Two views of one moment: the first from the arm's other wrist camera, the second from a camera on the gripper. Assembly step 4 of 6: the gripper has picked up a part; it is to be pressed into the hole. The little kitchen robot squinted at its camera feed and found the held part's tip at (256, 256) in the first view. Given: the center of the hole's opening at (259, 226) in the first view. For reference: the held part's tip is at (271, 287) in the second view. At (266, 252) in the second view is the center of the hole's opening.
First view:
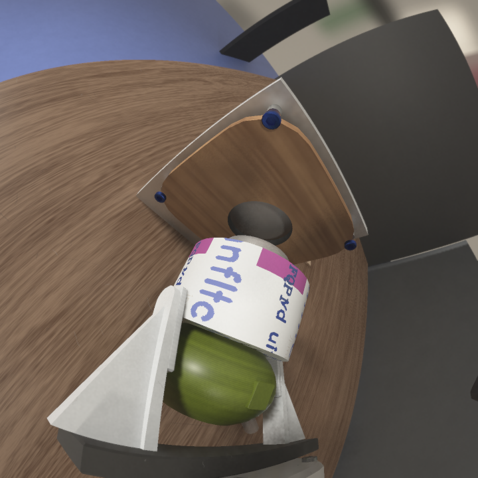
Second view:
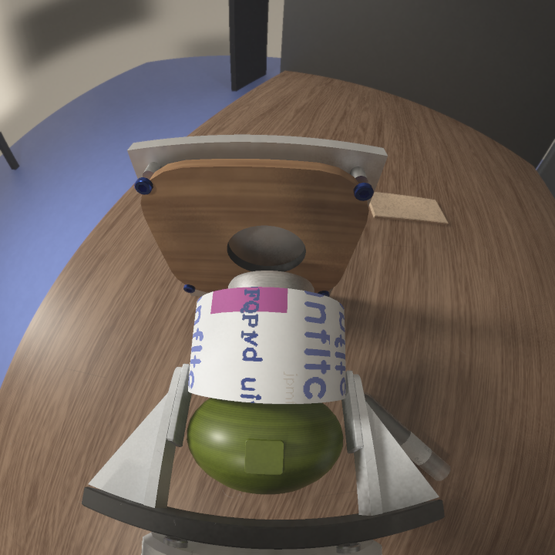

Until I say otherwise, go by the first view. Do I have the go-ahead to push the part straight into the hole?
Not yet. Tilt the part's tail end 7 degrees to the right and 6 degrees nearer to the camera, pivoting on its tip. Shift the part 2 mm to the left and 2 mm nearer to the camera. Then push it straight in.
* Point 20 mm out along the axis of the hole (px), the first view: (250, 261)
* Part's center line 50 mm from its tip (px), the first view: (211, 367)
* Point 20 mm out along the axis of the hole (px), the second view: (263, 298)
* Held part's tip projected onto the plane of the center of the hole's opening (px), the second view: (272, 253)
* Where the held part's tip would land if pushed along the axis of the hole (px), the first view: (262, 229)
